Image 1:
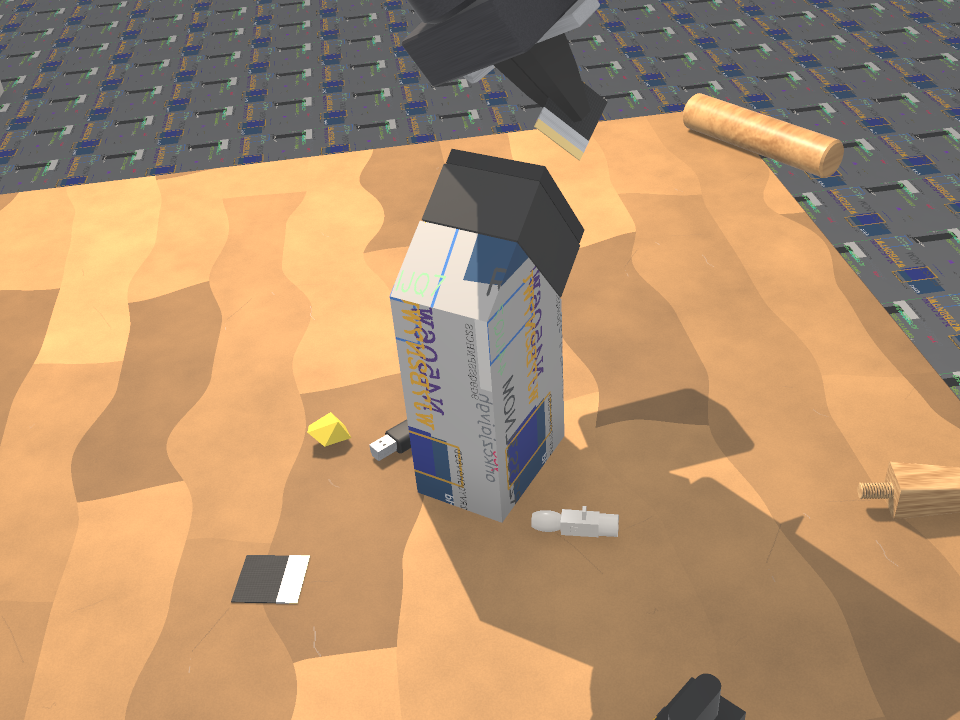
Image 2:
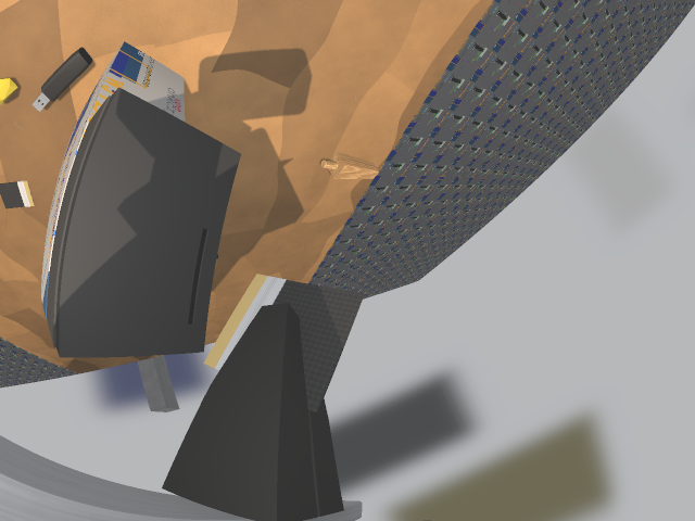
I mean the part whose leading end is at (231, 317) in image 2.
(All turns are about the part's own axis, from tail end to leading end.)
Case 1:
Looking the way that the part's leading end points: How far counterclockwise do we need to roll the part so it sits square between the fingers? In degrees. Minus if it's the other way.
0

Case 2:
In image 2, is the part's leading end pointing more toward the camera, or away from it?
away
